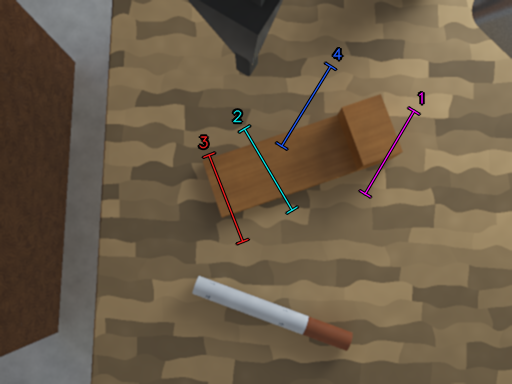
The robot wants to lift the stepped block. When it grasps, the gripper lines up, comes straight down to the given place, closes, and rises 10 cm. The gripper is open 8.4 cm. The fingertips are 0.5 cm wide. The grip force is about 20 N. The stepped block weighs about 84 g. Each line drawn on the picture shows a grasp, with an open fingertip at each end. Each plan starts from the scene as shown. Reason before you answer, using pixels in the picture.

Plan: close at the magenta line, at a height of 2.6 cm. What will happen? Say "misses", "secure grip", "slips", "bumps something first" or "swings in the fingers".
Open fingertips: (365, 193) and (413, 111)
Way in: clear.
The fingers overlap it by 1.1 cm from their tips.
They meet a corner or a slope.
That's too steep for friction to hold.
Answer: slips

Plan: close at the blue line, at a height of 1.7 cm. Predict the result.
Open fingertips: (281, 146) and (330, 66)
Way in: clear.
Between the pads: nothing. They close 0.6 cm short of it.
Answer: The fingers miss it, and close on air.
